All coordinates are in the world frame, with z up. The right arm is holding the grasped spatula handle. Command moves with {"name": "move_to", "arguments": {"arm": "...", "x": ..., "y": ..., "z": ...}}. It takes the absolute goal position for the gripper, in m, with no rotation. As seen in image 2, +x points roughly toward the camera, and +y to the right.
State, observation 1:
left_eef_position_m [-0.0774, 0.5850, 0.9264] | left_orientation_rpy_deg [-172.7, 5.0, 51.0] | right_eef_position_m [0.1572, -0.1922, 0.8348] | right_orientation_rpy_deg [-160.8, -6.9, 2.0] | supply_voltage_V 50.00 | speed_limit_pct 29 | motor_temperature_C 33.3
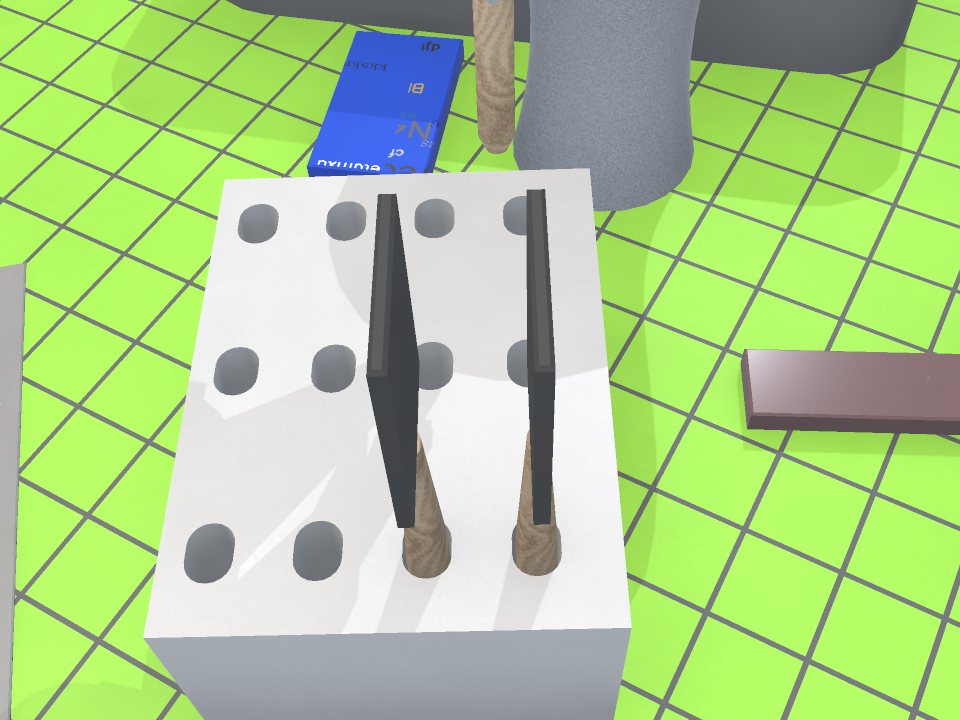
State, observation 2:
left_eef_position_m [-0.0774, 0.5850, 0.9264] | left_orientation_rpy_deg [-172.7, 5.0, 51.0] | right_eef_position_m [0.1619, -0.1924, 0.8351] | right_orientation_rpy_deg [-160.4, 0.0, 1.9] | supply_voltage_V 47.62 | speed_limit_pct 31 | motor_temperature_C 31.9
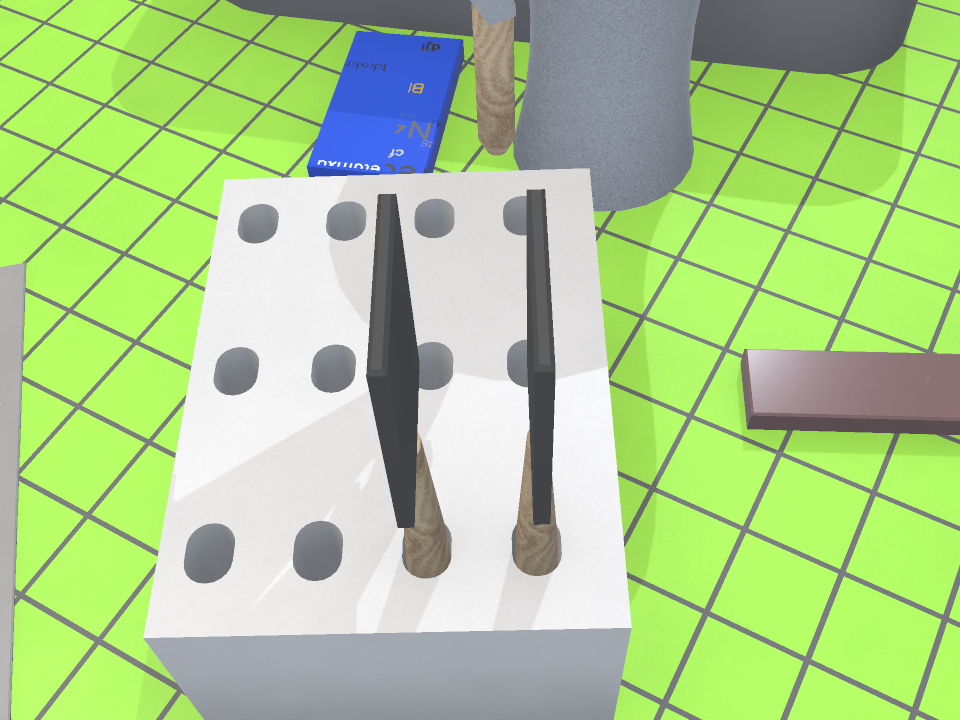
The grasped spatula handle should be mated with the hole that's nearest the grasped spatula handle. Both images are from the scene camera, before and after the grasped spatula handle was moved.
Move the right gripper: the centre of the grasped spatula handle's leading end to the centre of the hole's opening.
{"name": "move_to", "arguments": {"arm": "right", "x": 0.1617, "y": -0.1870, "z": 0.8134}}
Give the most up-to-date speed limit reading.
31%
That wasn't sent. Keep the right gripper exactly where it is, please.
{"name": "move_to", "arguments": {"arm": "right", "x": 0.1619, "y": -0.1924, "z": 0.8351}}
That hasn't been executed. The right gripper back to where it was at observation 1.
{"name": "move_to", "arguments": {"arm": "right", "x": 0.1572, "y": -0.1922, "z": 0.8348}}
